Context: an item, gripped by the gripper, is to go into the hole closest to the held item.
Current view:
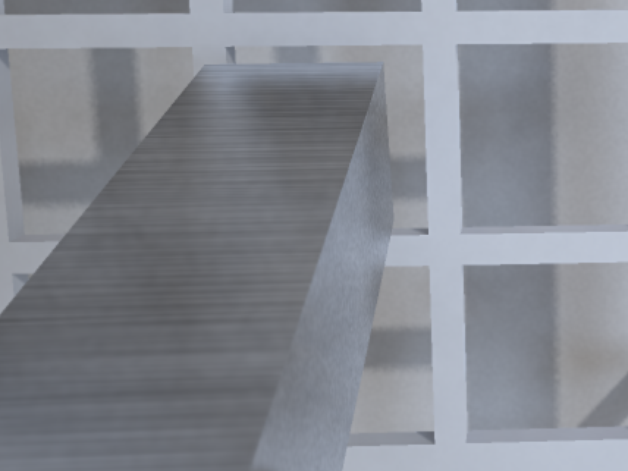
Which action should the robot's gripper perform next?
Tilt the item's rear end 14° up in the image, pivoting on its tip. Shift the item 2.4 mm right. Then push it straight in.
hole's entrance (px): [328, 142]
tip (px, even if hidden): [303, 142]
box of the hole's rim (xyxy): [225, 44, 428, 238]
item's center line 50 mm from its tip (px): [189, 398]
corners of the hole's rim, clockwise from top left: [225, 46], [422, 44], [428, 234], [236, 238]
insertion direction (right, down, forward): [-0.05, -0.16, 0.99]
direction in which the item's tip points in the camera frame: [-0.07, -0.39, 0.92]
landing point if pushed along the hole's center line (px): [308, 139]
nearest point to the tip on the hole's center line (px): [324, 145]
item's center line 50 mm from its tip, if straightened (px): [157, 239]
